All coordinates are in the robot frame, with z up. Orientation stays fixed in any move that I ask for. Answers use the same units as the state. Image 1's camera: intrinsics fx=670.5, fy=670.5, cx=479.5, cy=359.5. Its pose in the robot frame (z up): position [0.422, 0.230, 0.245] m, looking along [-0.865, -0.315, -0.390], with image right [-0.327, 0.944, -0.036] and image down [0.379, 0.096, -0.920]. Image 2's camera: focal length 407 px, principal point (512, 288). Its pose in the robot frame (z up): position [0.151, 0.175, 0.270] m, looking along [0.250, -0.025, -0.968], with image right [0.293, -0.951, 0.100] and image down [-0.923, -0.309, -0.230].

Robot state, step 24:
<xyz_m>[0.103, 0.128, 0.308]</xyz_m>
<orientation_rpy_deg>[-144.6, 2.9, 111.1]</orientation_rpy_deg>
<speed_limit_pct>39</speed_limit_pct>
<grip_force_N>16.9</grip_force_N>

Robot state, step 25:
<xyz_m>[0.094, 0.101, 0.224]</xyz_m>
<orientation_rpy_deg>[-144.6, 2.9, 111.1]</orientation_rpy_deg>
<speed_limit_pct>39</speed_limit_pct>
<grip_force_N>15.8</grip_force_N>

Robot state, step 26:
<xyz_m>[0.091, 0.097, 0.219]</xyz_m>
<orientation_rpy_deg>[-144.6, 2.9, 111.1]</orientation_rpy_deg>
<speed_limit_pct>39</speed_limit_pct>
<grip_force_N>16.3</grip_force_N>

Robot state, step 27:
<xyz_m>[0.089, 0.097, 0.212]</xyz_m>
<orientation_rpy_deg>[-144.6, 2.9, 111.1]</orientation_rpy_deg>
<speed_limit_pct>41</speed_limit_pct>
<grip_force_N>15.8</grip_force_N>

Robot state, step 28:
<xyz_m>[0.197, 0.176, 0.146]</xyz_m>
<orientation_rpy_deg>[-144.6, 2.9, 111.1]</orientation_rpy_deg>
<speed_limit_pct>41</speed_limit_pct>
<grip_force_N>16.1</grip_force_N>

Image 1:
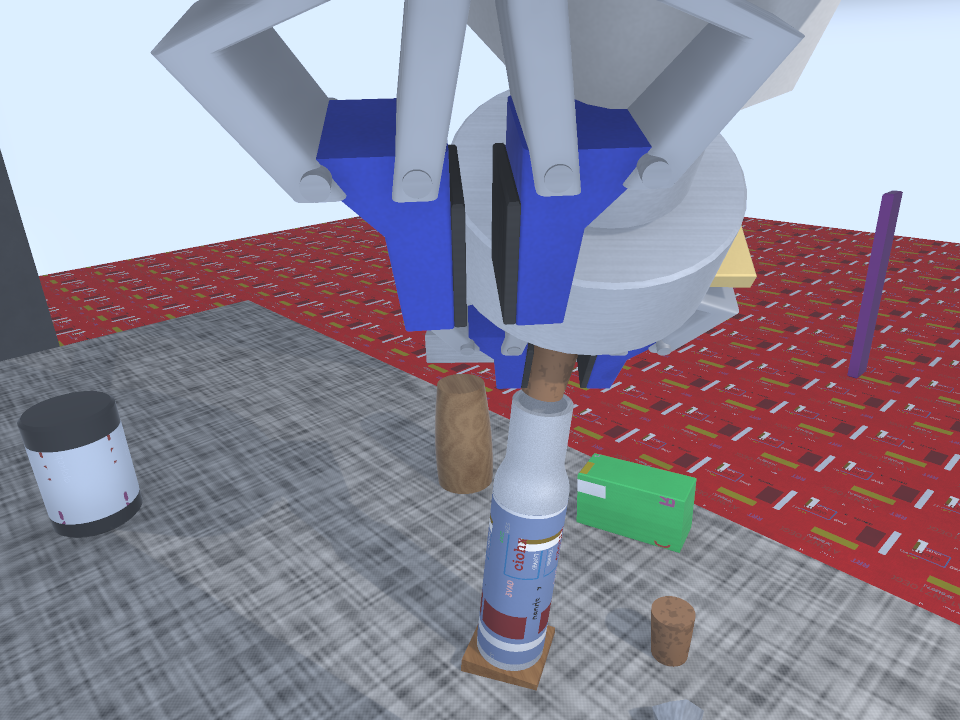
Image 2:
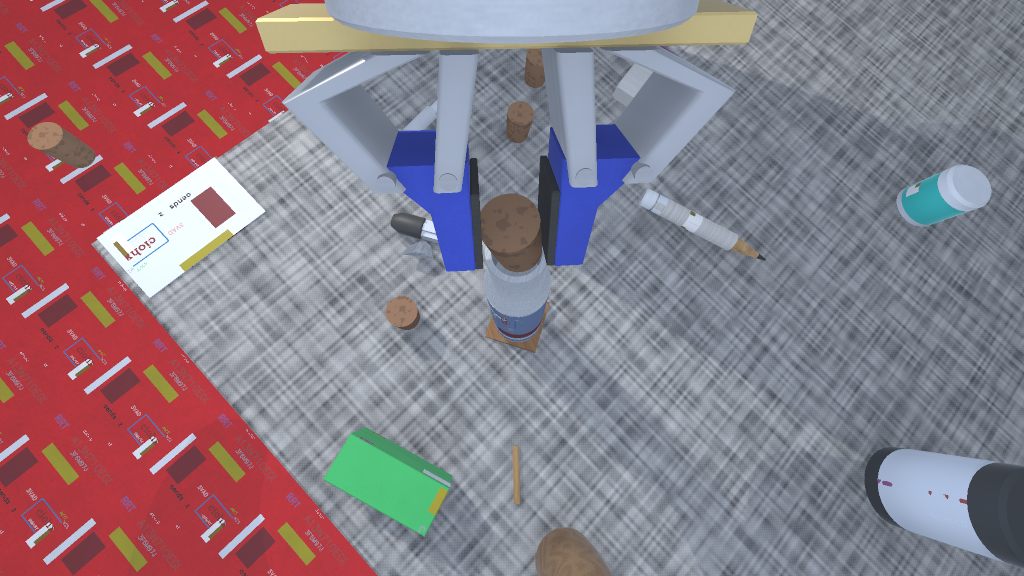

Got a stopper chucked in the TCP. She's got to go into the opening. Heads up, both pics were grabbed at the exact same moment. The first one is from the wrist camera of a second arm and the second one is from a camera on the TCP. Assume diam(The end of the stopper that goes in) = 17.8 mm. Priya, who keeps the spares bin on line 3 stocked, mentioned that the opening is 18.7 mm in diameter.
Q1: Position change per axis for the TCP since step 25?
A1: [0.103, 0.075, -0.078]
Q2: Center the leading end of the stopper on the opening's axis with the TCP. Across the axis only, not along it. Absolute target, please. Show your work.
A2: Now at [0.197, 0.176, 0.146]
Move by [0.000, 0.001, 0.000]
x: 0.197 + 0.000 = 0.197
y: 0.176 + 0.001 = 0.177
z: 0.146 + 0.000 = 0.146
So: [0.197, 0.177, 0.146]
